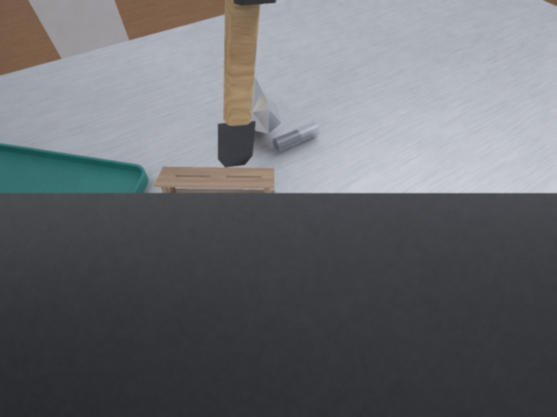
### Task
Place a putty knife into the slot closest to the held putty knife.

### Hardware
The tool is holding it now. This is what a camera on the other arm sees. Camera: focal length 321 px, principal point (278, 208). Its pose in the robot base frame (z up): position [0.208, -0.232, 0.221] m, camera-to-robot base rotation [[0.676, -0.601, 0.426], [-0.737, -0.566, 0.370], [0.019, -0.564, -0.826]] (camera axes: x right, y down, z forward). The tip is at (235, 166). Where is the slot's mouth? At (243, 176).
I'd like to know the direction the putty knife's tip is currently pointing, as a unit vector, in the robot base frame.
[-0.24, -0.07, -0.97]

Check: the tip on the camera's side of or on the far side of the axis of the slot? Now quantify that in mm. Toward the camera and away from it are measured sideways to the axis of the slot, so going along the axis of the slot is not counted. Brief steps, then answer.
Tip at (235, 166), slot at (243, 176)
Gap along the axis ≈ 10.7 mm
Pushed straight in, it lands at (236, 177)
Its miss has a component of 0.7 px towards the camera
Scale that way ≈ 0.71 px/mm
Offset = 0.7 / 0.71 = 1.0 mm
=> 1.0 mm to the camera's side

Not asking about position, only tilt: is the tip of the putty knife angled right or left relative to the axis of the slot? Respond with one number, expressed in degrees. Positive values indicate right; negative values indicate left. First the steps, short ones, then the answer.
Tip at (235, 166)
50 mm back along its center line: (237, 103)
If it were straight, that would be at (229, 101)
The difference has a component of 7.8 px right
At about 1.53 px/mm, that's 7.8 / 1.53 = 5.1 mm
Its rear end leans asin(5.1 / 50) = 6° that way, so its tip points left
=> -6

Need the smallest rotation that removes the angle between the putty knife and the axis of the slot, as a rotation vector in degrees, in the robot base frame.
[-6, -2, 2]

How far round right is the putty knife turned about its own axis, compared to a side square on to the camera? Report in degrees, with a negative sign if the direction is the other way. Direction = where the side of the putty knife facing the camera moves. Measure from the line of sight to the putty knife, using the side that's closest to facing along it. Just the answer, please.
18

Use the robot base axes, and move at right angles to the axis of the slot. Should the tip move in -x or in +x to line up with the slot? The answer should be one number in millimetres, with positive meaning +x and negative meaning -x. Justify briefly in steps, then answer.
Move right ≈ 6.0 mm, along [0.76, -0.65, -0.04]
Move away from the camera ≈ 1.0 mm, along [0.62, 0.74, -0.28]
x: 6.0 × 0.76 + 1.0 × 0.62 = 5.2 mm
=> 5.2

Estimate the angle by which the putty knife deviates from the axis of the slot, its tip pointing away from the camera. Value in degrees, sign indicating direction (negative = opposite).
4

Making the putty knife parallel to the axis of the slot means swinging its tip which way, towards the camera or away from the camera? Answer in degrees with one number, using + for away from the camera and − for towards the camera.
-4

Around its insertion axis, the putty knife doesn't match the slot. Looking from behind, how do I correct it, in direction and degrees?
Clockwise by 22°

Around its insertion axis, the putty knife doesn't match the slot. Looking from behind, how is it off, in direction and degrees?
Counter-clockwise by 22°

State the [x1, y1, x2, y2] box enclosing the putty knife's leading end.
[225, 164, 244, 167]

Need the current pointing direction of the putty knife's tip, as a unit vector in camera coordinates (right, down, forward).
[-0.13, 0.73, 0.67]
